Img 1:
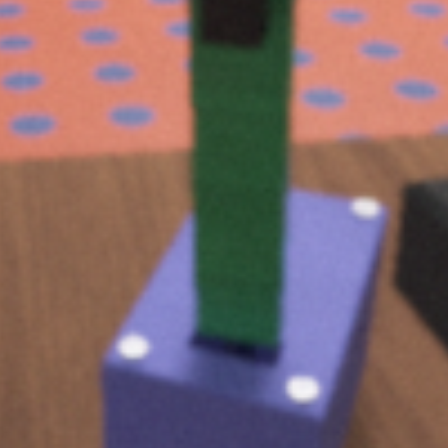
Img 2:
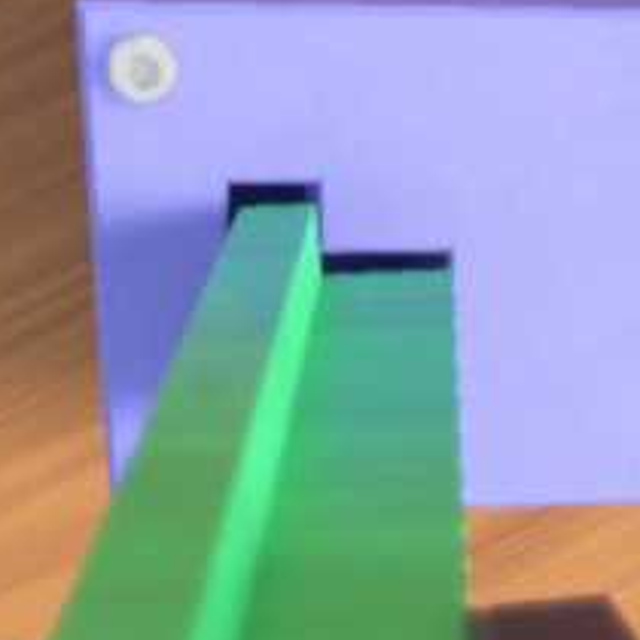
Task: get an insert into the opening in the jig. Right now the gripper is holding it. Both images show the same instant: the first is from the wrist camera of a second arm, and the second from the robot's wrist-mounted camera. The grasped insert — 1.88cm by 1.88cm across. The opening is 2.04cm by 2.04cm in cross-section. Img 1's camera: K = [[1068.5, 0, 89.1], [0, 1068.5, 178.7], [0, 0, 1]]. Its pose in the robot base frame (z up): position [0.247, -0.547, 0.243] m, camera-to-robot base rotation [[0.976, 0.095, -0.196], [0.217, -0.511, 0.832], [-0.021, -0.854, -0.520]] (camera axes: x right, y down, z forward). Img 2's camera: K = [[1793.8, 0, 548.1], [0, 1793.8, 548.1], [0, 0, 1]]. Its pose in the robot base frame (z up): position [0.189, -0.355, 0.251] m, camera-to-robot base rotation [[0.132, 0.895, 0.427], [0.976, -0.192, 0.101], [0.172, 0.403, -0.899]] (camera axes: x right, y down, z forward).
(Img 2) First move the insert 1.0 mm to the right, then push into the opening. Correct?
Not yet. That move goes the wrong way. Tilt the insert's back end 6° to the right and 2° further from the camera, pivoting on its tip. Turn it 4° clockwise, as seen from its back end. Shift the insert 1.0 mm to the left. Then push it straight in.
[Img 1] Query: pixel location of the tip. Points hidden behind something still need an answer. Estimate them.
[244, 313]
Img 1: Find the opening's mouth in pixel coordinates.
[242, 327]
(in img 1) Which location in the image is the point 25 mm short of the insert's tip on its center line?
[246, 230]
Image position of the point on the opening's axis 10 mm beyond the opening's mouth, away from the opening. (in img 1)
[245, 293]
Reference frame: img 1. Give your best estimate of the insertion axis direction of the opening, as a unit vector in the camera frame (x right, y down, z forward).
[0.02, 0.85, 0.52]
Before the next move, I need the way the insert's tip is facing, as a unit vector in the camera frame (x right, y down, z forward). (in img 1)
[0.08, 0.80, 0.60]
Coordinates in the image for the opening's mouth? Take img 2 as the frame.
[340, 291]
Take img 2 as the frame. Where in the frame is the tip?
[353, 301]
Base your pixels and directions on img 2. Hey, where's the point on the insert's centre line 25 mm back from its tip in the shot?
[341, 384]
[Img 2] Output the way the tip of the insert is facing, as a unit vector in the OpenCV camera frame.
[-0.06, -0.39, 0.92]
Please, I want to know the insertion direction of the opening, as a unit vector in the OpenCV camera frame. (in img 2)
[-0.17, -0.40, 0.90]
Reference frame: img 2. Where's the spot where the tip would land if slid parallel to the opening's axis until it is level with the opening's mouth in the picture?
[351, 291]
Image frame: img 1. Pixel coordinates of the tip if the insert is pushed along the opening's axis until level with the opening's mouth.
[244, 325]
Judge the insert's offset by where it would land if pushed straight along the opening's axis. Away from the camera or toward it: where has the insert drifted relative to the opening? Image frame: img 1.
Away from it
